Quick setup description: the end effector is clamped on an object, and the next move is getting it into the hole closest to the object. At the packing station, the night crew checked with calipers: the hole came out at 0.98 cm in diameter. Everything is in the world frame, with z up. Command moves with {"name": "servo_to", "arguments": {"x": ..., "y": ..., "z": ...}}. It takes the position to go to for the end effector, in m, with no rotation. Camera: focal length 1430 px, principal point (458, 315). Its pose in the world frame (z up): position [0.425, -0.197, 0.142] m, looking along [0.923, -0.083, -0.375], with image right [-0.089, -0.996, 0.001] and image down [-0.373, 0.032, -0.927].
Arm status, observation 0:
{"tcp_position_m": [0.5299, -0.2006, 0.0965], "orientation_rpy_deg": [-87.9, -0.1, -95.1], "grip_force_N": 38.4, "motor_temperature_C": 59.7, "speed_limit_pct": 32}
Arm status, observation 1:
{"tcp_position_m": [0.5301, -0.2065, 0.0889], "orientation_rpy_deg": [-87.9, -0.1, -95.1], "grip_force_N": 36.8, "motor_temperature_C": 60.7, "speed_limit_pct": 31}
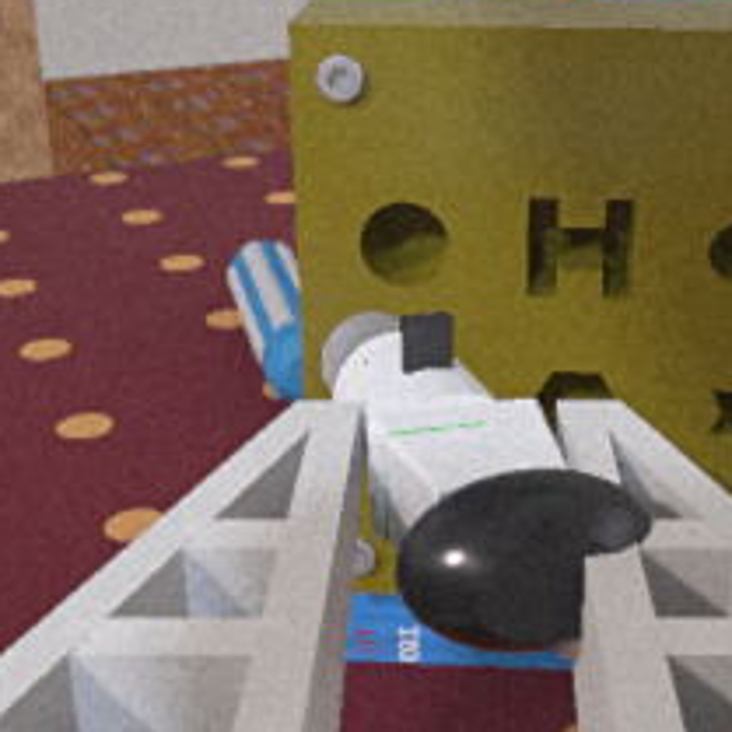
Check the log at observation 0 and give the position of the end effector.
[0.5299, -0.2006, 0.0965]
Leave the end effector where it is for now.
{"name": "servo_to", "arguments": {"x": 0.5301, "y": -0.2065, "z": 0.0889}}
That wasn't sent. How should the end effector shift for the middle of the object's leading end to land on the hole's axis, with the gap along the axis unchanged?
{"name": "servo_to", "arguments": {"x": 0.5299, "y": -0.2075, "z": 0.0926}}
